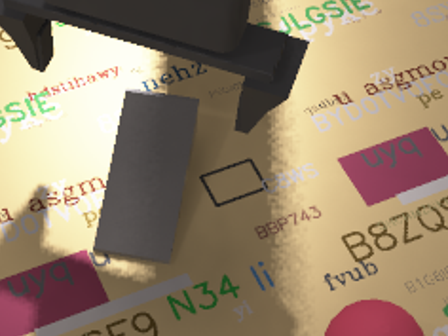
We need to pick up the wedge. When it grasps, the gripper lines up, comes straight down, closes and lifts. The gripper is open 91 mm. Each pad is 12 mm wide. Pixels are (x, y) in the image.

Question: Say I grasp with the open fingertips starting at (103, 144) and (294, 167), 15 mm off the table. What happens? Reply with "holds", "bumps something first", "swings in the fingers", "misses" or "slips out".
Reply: holds
